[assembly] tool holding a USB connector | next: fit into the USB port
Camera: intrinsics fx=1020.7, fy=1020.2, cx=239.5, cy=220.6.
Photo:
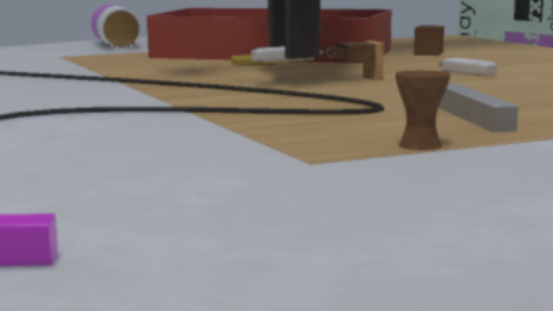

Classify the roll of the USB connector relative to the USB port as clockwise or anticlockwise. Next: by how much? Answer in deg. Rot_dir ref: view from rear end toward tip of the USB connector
Can't tell exactly from this view: probably between 34 deg clockwise and 12 deg anticlockwise. I'd look again from closer, or from another side.
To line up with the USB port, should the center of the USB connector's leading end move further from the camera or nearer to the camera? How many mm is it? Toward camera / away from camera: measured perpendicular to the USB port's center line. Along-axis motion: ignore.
further, 0.2 mm
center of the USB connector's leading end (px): (320, 52)
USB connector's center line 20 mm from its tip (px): (290, 54)
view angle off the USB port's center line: 63 deg
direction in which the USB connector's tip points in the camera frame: [0.94, -0.10, 0.33]
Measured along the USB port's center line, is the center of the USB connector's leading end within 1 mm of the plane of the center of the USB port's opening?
no
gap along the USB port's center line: 6.6 mm
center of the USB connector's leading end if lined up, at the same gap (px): (320, 53)
